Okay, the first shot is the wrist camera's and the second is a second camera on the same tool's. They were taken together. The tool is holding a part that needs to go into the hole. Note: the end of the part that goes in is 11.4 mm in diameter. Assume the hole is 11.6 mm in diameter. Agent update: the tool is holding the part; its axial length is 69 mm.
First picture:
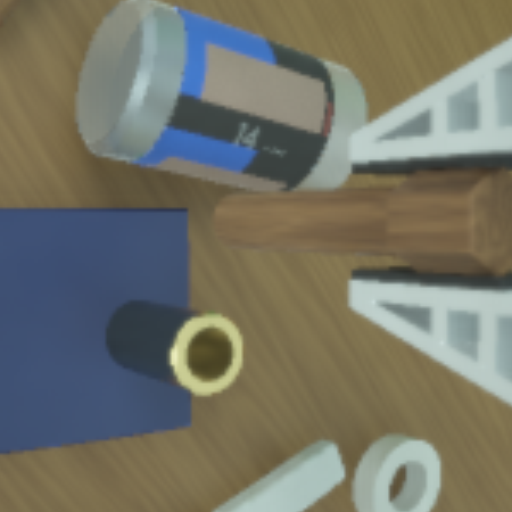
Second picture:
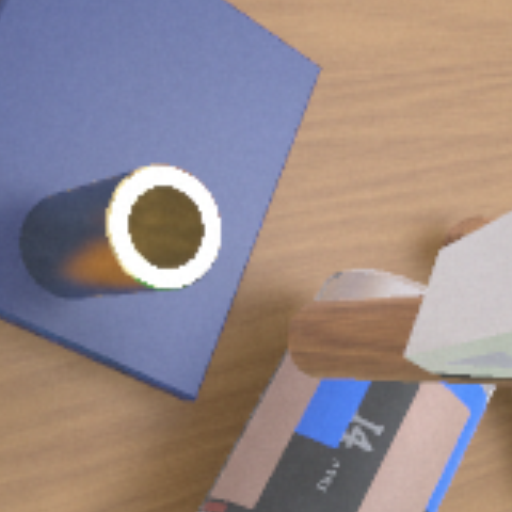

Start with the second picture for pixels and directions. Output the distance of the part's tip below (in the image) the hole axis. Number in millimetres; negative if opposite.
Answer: 17.7
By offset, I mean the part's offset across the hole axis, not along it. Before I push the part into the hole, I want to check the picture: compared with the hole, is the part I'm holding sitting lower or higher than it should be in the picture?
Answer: lower
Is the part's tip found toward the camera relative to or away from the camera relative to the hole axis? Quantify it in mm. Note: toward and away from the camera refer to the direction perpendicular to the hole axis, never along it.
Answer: 21.3 mm away
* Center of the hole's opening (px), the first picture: (210,354)
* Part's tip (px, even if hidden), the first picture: (232,221)
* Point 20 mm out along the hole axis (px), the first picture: (266,369)
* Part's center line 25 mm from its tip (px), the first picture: (308,221)
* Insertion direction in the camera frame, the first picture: [-0.61, 0.00, 0.79]
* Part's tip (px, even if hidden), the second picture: (314,340)
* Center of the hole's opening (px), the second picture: (167,227)
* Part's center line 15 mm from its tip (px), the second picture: (375,339)
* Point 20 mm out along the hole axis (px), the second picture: (241,213)
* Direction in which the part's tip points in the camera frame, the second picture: [-0.61, 0.00, 0.79]
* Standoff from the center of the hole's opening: 1.5 mm
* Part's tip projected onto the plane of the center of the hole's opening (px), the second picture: (308,340)
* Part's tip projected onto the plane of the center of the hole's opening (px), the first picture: (228,221)
